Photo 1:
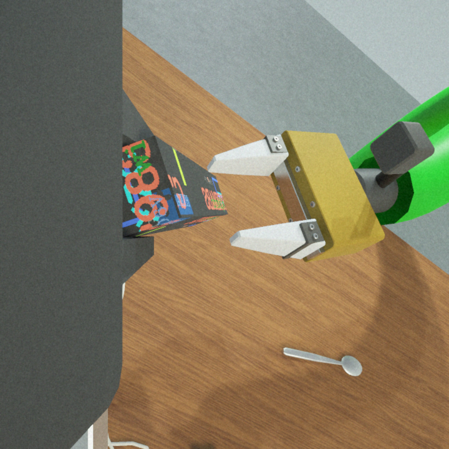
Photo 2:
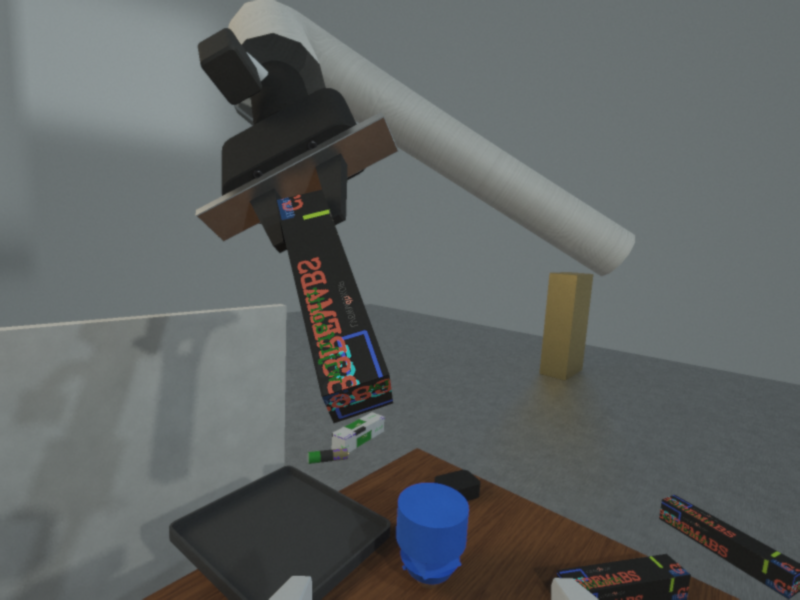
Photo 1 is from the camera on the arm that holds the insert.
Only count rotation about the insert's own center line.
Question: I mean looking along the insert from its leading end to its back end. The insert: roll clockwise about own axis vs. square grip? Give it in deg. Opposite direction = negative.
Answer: 18
